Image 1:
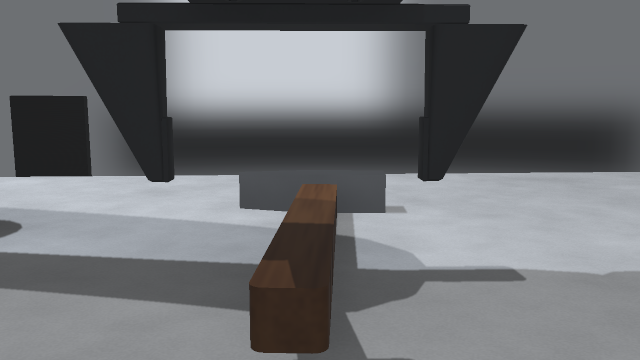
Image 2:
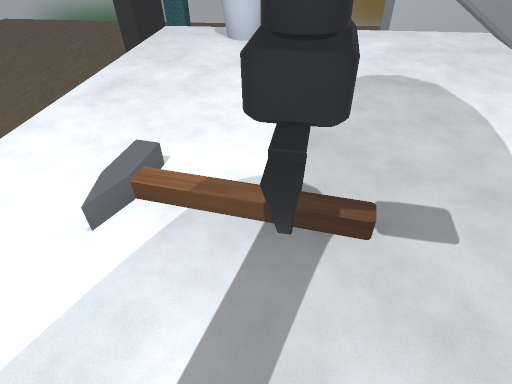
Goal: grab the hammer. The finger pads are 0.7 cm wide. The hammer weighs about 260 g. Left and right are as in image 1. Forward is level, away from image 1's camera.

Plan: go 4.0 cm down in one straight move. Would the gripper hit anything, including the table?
Yes.
